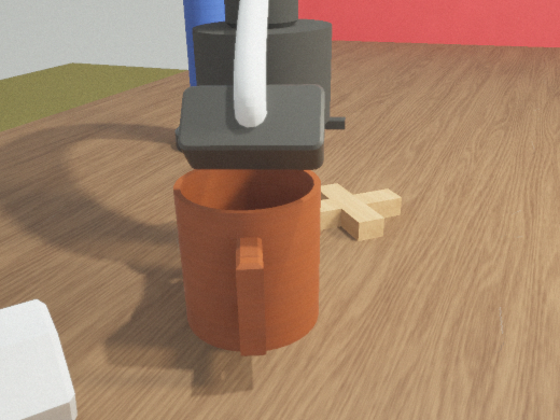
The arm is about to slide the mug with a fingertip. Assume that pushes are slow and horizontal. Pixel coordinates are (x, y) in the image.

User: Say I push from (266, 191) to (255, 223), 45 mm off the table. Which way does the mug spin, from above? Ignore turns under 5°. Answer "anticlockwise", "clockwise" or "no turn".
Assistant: no turn
